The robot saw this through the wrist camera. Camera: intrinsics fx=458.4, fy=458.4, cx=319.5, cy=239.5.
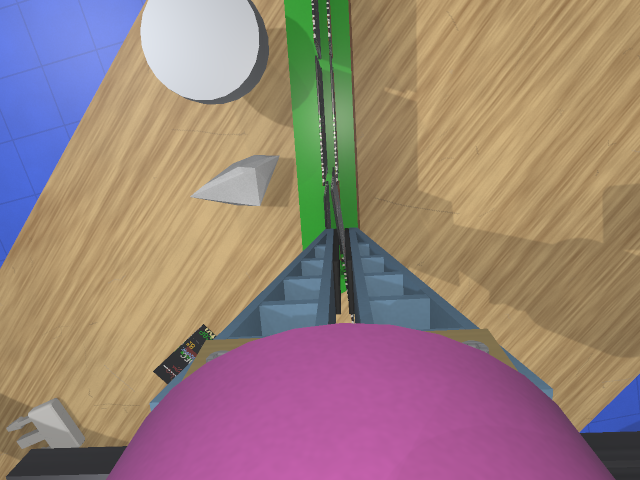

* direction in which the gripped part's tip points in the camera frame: [0.04, -0.25, 0.97]
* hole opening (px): (340, 228)
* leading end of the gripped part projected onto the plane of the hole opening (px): (341, 214)
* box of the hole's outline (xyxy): [336, 181, 344, 274]

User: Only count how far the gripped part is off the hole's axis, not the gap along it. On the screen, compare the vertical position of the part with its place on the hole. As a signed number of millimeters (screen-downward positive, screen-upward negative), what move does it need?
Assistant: +8.6 mm

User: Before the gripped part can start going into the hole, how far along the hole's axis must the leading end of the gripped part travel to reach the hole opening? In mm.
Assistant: Unclear when looking along the axis: about 0 to 26 mm. A look from the side would help.
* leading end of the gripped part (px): (341, 215)
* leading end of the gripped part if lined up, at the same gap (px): (340, 230)
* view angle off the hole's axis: 13°

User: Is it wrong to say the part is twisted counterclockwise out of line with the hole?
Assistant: No

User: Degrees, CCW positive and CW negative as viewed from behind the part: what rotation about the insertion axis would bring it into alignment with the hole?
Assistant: -6°

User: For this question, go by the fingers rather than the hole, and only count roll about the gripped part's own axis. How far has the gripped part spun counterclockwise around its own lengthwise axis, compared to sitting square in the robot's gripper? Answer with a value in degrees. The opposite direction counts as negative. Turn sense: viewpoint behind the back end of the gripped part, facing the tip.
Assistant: 6
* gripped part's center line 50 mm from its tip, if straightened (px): (342, 238)
